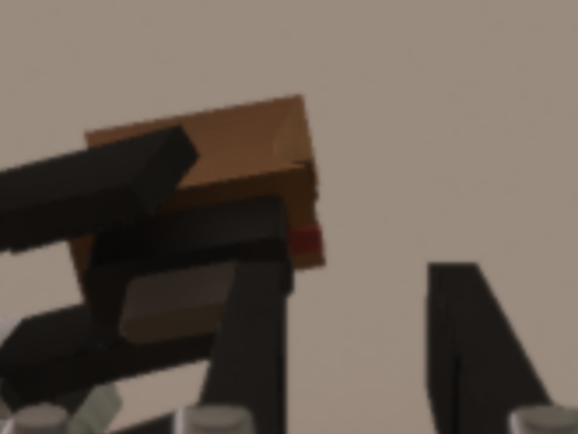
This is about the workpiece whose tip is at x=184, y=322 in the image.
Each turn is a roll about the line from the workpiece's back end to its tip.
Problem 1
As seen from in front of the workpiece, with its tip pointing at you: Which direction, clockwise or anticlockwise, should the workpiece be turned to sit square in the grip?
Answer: Anticlockwise
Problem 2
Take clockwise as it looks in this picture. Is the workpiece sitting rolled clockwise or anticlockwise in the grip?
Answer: Clockwise
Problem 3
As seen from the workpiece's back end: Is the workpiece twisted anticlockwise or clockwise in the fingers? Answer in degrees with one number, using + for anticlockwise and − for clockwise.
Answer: 19
